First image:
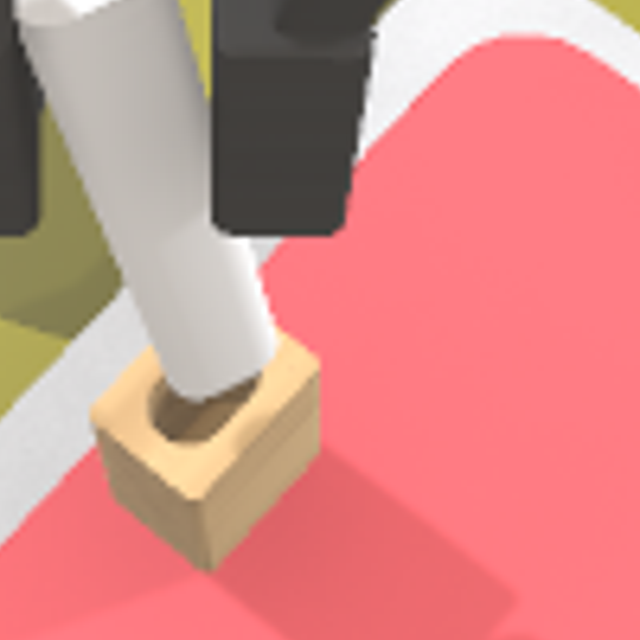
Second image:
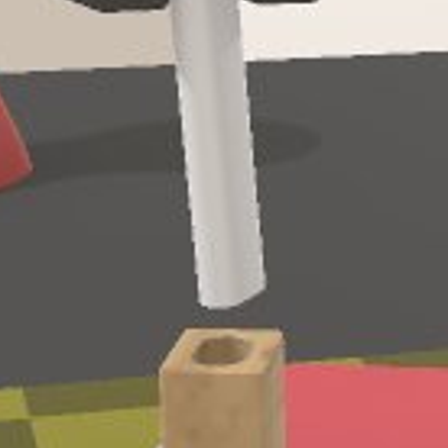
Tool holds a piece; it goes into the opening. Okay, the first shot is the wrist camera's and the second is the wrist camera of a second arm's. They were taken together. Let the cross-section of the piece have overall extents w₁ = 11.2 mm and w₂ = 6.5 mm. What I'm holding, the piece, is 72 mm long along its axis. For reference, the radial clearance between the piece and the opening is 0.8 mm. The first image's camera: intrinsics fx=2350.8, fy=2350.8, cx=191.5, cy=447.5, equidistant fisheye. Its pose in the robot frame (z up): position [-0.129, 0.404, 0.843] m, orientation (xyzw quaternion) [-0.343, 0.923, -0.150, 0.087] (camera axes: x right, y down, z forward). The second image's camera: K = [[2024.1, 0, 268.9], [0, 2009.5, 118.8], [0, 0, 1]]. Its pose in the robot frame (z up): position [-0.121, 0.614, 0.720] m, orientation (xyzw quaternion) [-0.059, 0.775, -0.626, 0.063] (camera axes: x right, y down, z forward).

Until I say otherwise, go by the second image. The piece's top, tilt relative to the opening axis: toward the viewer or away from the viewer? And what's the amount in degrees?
Toward, 3°
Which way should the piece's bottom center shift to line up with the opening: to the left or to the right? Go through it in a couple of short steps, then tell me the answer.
Bottom at (232, 293), opening at (222, 350)
Gap along the axis ≈ 7.9 mm
Pushed straight in, it lands at (234, 347)
Its miss has a component of 11.7 px to the right
Scale that way ≈ 7.14 px/mm
Offset = 11.7 / 7.14 = 1.6 mm
=> Left
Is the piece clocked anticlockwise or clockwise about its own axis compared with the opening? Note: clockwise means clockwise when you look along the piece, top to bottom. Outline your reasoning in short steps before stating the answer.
Across its bottom, its midline runs from (213, 291) to (252, 296)
Matched to the opening, that would run from (210, 294) to (255, 293)
So it's rolled about 23° clockwise
=> Clockwise
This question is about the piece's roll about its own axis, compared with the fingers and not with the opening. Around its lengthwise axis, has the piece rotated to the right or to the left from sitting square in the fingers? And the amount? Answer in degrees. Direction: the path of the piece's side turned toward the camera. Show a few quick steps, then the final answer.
Across its bottom, its midline runs from (213, 291) to (252, 296)
Square in the fingers, that would run from (221, 288) to (244, 299)
So it's rolled about 26° to the right
=> Right, 26°
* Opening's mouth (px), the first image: (204, 388)
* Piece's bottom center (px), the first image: (220, 355)
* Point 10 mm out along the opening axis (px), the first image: (198, 349)
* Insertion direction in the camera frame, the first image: [0.06, 0.34, 0.94]
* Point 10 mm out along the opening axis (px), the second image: (220, 282)
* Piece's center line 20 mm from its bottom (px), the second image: (219, 157)
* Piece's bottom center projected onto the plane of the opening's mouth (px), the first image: (224, 385)
